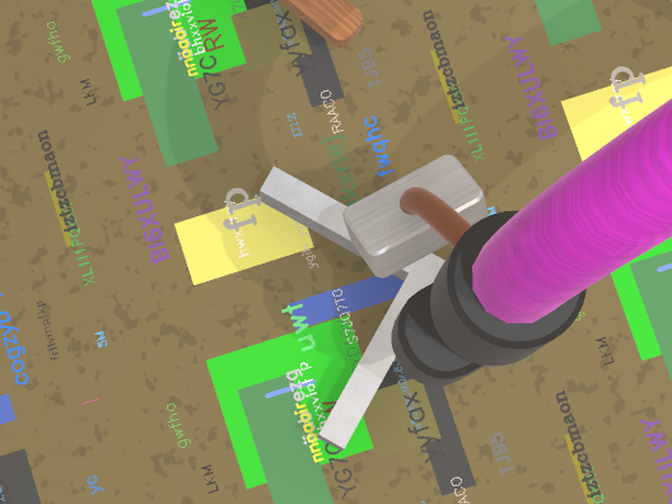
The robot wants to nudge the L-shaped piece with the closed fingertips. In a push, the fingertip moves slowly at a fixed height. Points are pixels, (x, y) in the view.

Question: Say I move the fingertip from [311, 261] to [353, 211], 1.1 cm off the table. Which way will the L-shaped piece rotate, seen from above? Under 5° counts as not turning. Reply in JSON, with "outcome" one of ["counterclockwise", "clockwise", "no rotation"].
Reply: {"outcome": "clockwise"}
